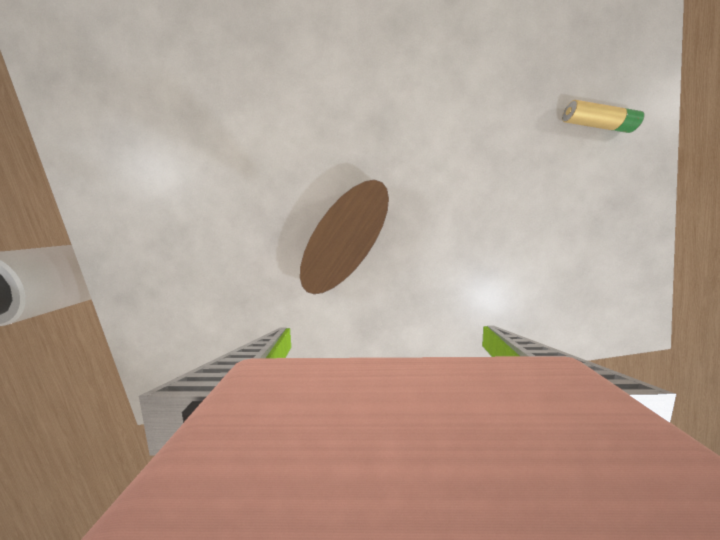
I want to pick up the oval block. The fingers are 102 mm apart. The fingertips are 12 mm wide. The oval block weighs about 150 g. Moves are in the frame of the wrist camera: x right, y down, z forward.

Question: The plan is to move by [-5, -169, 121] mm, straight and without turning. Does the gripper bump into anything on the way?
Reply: No.
